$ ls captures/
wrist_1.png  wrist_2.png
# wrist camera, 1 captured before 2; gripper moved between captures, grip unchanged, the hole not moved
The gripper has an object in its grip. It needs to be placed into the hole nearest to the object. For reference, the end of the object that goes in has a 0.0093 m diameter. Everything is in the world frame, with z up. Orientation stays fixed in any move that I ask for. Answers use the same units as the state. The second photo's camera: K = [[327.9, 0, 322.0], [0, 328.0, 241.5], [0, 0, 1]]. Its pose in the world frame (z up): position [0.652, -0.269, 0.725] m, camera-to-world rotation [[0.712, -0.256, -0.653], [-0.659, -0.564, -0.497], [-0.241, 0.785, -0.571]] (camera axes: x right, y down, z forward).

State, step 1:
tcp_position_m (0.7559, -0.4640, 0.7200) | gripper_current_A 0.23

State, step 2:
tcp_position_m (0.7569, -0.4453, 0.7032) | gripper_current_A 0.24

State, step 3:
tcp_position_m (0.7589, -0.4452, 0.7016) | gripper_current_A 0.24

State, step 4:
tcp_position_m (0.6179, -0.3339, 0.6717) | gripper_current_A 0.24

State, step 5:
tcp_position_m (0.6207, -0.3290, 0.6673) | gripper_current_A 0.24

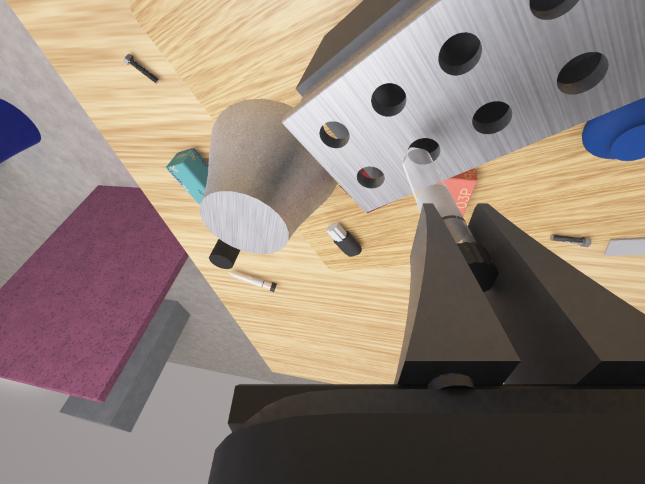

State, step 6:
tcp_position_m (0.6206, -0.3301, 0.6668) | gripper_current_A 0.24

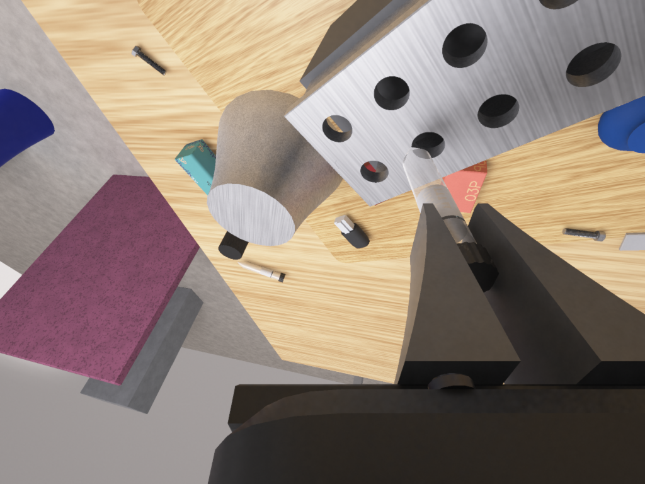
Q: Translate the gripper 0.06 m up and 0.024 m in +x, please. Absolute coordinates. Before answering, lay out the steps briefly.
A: Now at (0.6206, -0.3301, 0.6668)
Move by (0.0240, 0.0000, 0.0600)
x: 0.6206 + 0.0240 = 0.6446
y: -0.3301 + 0.0000 = -0.3301
z: 0.6668 + 0.0600 = 0.7268
Answer: (0.6446, -0.3301, 0.7268)
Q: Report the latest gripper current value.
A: 0.24 A
